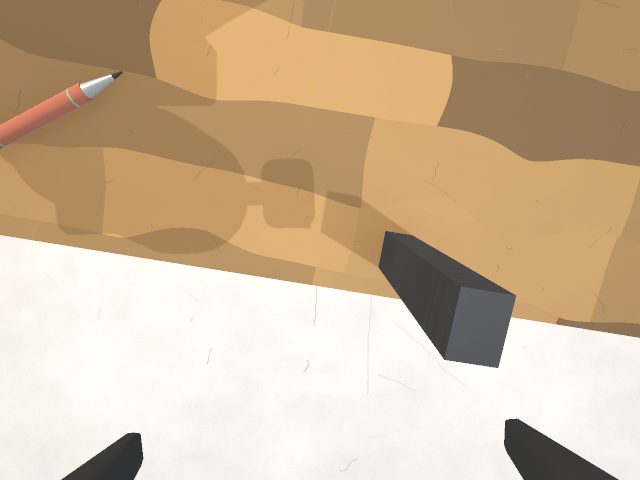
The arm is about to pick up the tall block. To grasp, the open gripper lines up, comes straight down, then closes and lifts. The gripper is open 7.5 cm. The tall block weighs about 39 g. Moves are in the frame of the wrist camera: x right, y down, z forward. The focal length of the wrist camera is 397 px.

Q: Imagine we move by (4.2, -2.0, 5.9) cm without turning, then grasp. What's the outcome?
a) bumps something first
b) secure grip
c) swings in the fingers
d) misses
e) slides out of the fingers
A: b

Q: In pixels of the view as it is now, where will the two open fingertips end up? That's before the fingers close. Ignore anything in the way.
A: (334, 302) and (544, 295)

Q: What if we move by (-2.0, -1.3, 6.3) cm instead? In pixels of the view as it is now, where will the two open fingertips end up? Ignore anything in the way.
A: (164, 321) and (369, 314)

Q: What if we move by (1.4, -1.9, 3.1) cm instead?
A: (239, 321) and (502, 312)

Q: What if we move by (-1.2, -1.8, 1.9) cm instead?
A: (128, 336) and (422, 325)

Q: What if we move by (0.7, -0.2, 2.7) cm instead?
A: (210, 386) and (482, 376)

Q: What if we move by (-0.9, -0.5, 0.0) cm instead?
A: (100, 421) and (462, 408)
